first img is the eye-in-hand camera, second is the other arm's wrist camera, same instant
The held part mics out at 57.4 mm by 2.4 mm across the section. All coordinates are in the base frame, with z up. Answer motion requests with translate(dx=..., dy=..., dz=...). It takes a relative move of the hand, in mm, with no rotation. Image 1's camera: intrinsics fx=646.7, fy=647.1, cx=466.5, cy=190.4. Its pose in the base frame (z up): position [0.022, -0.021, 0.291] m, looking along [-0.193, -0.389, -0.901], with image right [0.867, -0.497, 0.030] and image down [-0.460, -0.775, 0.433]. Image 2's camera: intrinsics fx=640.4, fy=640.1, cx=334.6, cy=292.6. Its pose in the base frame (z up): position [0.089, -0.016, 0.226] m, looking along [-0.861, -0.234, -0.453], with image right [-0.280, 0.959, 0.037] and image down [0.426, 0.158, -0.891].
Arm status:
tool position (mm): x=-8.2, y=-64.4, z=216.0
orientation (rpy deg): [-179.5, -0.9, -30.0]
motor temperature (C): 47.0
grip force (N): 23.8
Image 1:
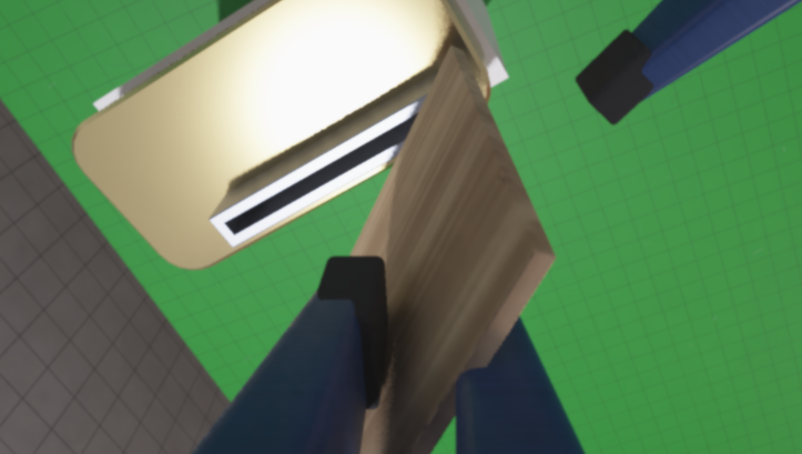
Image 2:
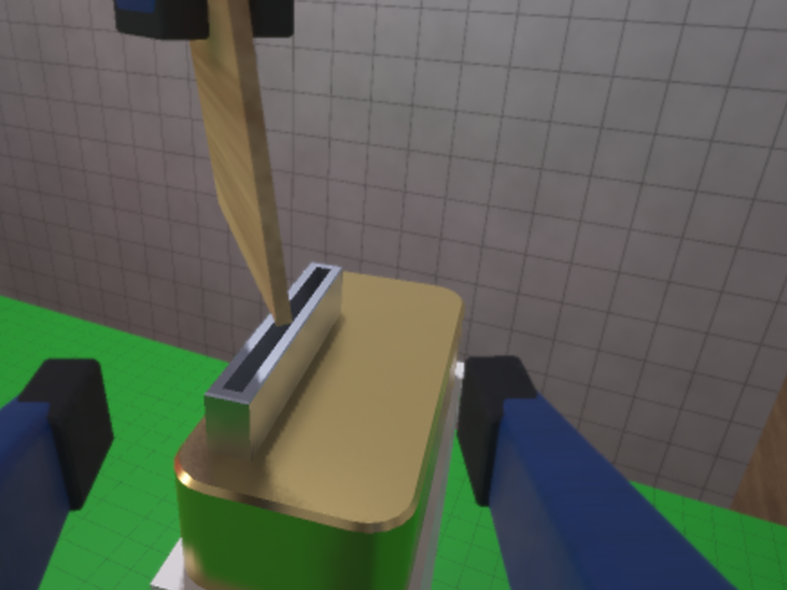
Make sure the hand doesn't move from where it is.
translate(dx=0.0, dy=0.0, dz=0.0)
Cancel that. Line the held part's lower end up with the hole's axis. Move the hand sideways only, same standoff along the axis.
translate(dx=-18.5, dy=0.8, dz=0.0)
